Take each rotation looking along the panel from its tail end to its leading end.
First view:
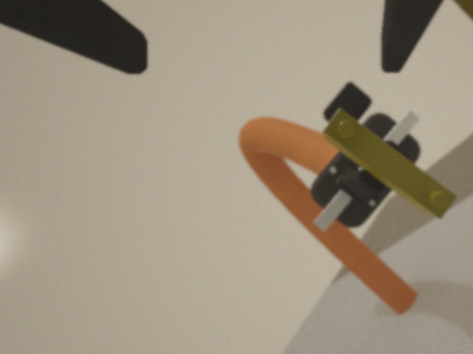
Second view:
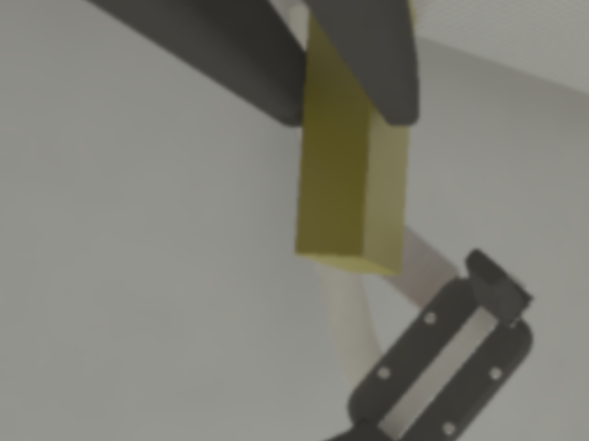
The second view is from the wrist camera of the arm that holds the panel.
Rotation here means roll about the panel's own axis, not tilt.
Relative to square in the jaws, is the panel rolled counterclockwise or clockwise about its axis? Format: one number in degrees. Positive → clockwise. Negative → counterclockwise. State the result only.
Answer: +4
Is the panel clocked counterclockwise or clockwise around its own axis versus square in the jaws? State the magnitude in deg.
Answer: 4° clockwise
